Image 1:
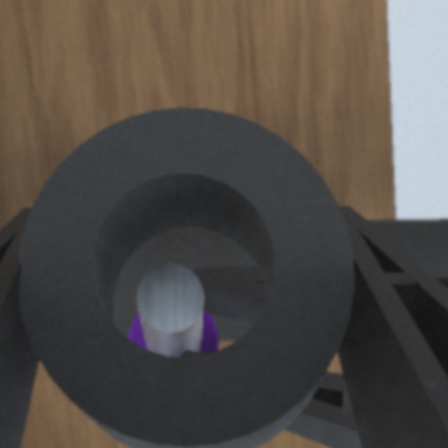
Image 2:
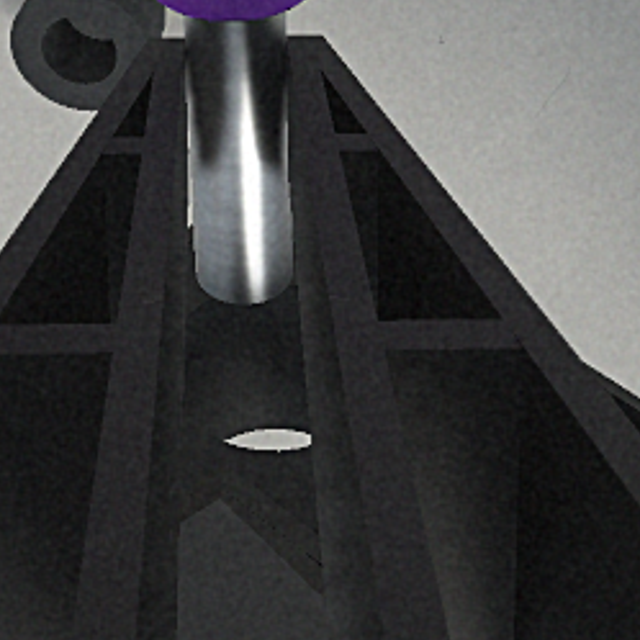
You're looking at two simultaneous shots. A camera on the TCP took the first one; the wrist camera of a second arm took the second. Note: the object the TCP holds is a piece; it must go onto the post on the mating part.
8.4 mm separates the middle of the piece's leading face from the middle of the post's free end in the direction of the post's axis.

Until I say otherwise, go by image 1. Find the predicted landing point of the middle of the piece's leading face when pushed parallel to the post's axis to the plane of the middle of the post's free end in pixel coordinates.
(190, 317)
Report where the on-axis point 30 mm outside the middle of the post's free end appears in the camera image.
(166, 234)
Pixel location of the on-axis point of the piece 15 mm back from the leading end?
(185, 273)
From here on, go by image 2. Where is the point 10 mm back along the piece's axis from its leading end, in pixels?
(273, 436)
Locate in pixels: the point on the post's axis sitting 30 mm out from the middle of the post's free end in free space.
(253, 502)
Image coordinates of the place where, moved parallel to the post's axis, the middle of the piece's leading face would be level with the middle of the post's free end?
(268, 291)
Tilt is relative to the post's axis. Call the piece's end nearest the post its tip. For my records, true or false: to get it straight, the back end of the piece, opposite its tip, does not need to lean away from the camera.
True
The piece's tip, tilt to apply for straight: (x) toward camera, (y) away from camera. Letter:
y
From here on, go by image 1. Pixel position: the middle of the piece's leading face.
(190, 303)
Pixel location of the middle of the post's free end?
(170, 297)
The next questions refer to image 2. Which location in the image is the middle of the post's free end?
(244, 269)
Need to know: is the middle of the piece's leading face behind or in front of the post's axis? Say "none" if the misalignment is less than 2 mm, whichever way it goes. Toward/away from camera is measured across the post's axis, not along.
in front
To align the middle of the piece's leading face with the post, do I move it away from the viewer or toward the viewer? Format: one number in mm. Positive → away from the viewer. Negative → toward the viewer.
3.1
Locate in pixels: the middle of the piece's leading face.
(271, 360)
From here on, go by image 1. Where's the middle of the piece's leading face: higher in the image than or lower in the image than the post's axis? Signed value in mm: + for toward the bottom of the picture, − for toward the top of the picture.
2.7
